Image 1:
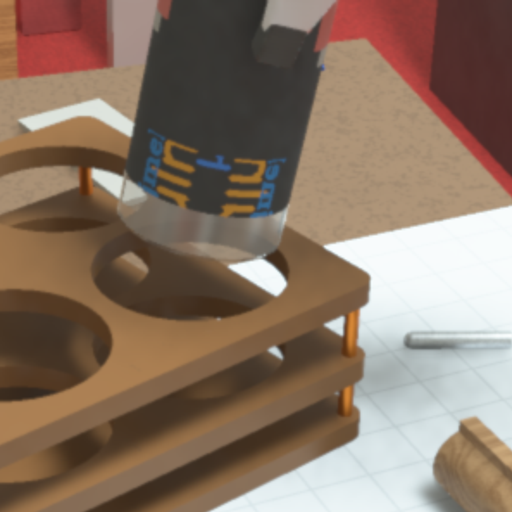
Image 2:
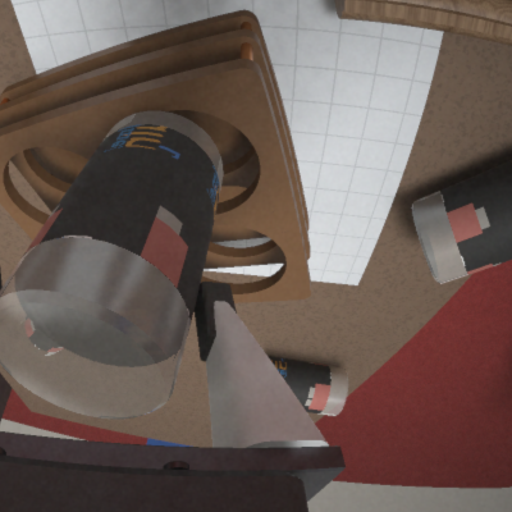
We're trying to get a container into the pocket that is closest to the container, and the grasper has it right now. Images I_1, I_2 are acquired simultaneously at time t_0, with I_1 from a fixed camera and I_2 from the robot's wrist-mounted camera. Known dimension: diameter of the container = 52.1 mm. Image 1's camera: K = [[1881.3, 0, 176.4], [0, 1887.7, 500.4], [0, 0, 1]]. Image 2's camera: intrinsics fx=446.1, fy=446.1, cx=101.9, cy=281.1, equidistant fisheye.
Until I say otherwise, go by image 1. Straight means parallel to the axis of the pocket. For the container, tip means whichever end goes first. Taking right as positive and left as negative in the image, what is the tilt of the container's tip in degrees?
-11°
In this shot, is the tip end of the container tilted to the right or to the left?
It's tilted to the left.
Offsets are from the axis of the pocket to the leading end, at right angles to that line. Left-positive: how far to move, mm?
2.2 mm
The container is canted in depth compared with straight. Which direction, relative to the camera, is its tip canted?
Toward the camera
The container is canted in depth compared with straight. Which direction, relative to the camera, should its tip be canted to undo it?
Away from the camera
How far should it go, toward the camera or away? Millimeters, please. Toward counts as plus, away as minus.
+12.4 mm
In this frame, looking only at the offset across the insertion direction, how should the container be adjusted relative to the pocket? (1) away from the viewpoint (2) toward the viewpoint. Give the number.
2
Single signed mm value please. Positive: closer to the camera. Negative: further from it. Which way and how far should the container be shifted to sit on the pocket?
12.4
